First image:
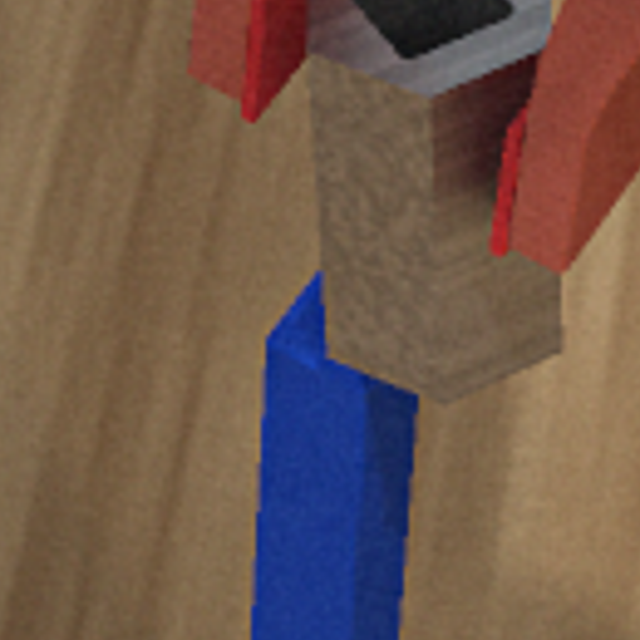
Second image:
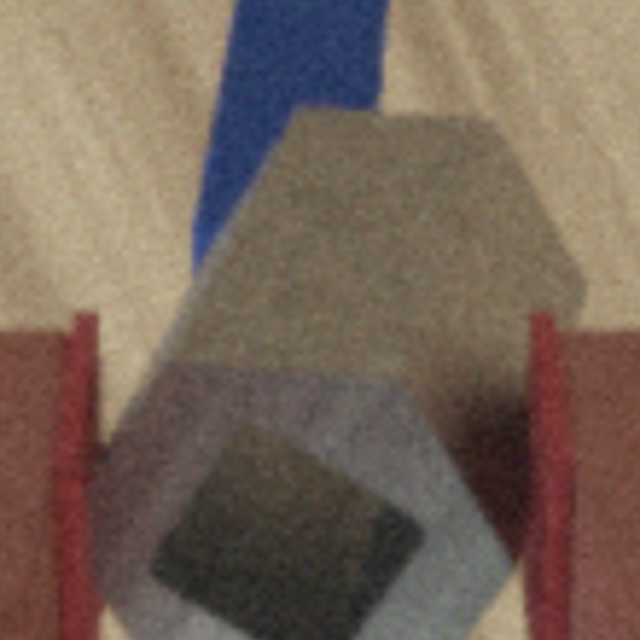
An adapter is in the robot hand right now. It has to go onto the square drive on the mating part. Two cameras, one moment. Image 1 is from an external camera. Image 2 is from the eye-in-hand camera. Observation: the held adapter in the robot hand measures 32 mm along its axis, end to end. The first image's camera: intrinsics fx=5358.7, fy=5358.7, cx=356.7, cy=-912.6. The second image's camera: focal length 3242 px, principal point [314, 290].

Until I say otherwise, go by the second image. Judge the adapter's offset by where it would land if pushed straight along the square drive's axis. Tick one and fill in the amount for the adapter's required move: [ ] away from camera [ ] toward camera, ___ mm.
Away from camera, 4.2 mm
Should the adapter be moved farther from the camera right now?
Yes
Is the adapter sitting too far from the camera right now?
No
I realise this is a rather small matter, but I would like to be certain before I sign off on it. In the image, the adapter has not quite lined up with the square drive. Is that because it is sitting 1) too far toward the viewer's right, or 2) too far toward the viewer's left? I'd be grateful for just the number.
1
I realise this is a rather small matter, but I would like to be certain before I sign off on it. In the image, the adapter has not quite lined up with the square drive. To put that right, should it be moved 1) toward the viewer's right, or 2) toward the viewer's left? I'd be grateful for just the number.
2
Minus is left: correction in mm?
-6.3 mm
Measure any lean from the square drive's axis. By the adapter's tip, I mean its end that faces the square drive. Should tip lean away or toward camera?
toward
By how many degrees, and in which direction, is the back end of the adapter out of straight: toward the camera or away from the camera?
2°, toward the camera
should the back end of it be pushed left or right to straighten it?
right
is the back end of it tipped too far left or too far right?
left
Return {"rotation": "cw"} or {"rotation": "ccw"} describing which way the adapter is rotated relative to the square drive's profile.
{"rotation": "cw"}
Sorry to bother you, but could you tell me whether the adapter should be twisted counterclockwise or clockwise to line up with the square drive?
Counterclockwise
